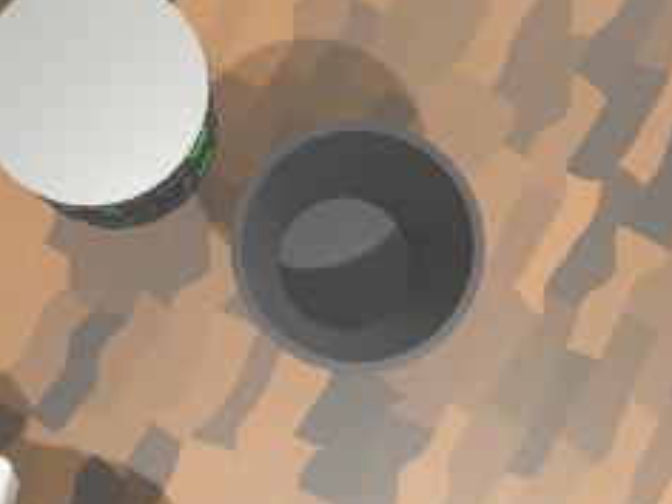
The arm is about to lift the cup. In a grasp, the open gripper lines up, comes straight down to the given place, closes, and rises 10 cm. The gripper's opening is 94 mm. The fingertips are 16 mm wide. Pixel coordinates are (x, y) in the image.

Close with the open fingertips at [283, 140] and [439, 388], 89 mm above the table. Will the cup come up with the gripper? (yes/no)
yes
